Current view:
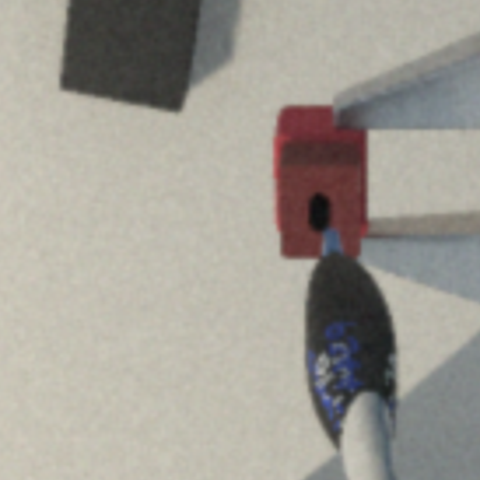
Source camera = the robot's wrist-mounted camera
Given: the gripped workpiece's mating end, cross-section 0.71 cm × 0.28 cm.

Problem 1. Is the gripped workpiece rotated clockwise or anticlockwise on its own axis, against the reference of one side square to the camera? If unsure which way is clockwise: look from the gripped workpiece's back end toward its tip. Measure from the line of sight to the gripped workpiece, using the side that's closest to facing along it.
clockwise

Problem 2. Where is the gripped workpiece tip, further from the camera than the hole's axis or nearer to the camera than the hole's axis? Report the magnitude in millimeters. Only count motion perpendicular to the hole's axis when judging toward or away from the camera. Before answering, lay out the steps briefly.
Tip at (330, 246), hole at (319, 213)
Gap along the axis ≈ 16.7 mm
Pushed straight in, it lands at (332, 201)
Its miss has a component of 13.1 px nearer to the camera
Scale that way ≈ 5.0 px/mm
Offset = 13.1 / 5.0 = 2.6 mm
So: 2.6 mm nearer

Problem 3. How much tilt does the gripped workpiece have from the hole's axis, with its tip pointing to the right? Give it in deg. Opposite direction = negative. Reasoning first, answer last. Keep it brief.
Tip at (330, 246)
50 mm back along its center line: (364, 426)
If it were straight, that would be at (323, 427)
The difference has a component of 40.7 px to the right
At about 7.64 px/mm, that's 40.7 / 7.64 = 5.3 mm
Its back end leans asin(5.3 / 50) = 6° that way, so its tip points to the left
So: -6
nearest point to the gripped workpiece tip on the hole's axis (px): (316, 259)
